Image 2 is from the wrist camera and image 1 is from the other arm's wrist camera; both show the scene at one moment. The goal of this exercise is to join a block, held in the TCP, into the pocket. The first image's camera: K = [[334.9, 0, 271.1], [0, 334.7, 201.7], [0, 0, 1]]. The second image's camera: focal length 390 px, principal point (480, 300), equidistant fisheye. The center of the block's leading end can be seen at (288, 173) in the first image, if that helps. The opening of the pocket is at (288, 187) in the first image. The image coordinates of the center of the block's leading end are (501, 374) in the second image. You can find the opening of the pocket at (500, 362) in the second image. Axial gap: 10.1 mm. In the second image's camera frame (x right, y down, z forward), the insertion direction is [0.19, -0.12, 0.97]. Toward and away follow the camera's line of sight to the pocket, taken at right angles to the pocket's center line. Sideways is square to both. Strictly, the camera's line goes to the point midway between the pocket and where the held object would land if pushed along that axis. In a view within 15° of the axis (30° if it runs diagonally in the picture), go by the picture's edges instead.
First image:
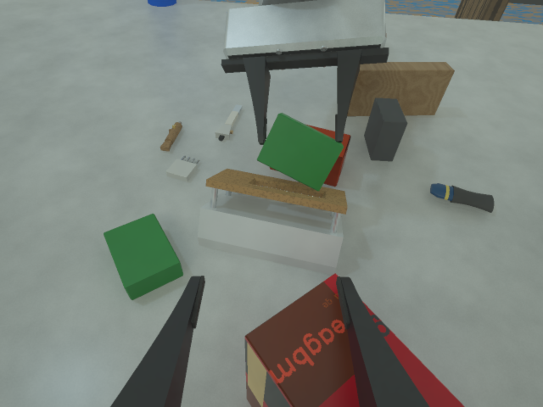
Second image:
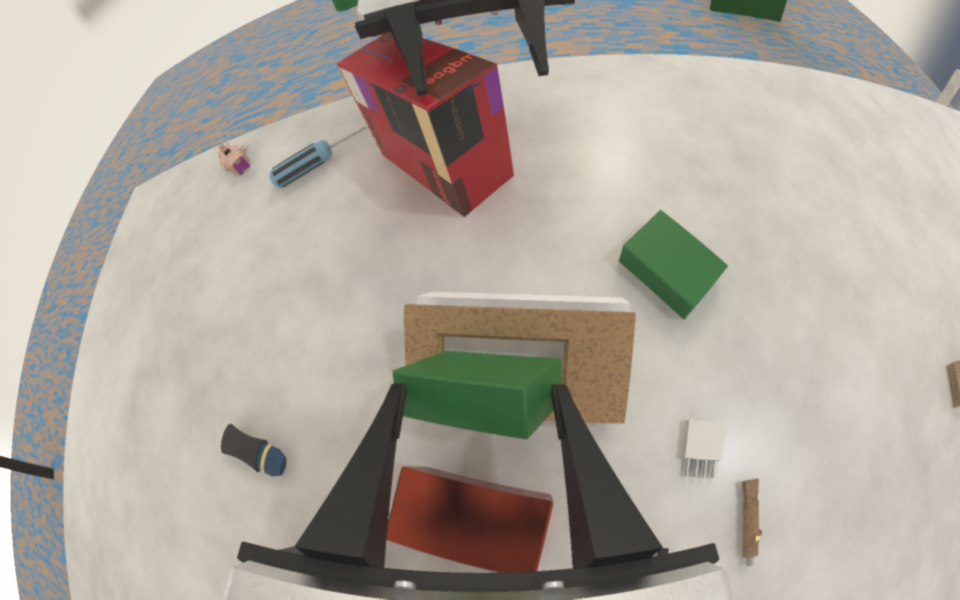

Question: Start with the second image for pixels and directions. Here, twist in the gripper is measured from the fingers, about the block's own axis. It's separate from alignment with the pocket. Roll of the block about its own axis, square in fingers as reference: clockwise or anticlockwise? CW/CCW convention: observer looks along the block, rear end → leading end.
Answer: Anticlockwise

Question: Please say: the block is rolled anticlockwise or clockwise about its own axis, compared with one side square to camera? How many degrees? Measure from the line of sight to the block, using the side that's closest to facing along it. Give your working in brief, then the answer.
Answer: Across its leading end, its midline runs from (500, 356) to (502, 392)
Square to the camera, that would run from (491, 358) to (511, 390)
So it's rolled about 34° clockwise
Final answer: 34° clockwise

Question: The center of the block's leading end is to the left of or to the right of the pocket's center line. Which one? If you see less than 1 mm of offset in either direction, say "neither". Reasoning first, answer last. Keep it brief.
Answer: Leading end at (501, 374), pocket at (500, 362)
Gap along the axis ≈ 10.1 mm
Pushed straight in, it lands at (504, 367)
Its miss has a component of 5.7 px to the right
Scale that way ≈ 2.28 px/mm
Offset = 5.7 / 2.28 = 2.5 mm
Final answer: Right

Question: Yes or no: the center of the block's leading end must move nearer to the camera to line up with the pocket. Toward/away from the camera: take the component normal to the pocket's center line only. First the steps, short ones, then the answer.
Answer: The second image: leading end at (501, 374), pocket at (500, 362)
The first image: leading end at (288, 173), pocket at (288, 187)
Let g be the gap along the axis, d the offset away from the second image's camera, and s the offset to the right in the second image
s ≈ 2.5 mm
In the second image it looks 4.3 mm out along the axis: 0.31 g + 0.95 d - 0.02 s = 4.3
In the first image it looks 10.4 mm out along the axis: 0.97 g + 0.2 d + 0.11 s = 10.4
Solving: g = 10.2 mm, d = 1.3 mm
Final answer: Yes

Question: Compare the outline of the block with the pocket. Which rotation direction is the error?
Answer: Counterclockwise

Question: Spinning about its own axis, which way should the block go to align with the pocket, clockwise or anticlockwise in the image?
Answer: It should go clockwise.

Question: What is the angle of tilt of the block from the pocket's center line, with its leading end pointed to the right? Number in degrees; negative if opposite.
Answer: 16
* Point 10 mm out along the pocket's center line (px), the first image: (290, 174)
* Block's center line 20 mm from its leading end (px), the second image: (478, 388)
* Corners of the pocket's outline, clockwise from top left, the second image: (440, 337), (564, 343), (561, 387), (441, 379)
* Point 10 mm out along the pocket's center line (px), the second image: (497, 369)
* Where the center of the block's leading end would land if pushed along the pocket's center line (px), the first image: (286, 186)

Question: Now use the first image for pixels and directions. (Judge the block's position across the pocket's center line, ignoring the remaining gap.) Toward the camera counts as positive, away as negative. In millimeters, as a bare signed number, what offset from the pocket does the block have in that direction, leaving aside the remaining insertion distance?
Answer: -2.3

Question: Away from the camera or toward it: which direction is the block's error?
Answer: Away from the camera.

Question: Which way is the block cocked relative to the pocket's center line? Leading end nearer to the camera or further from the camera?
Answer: Further
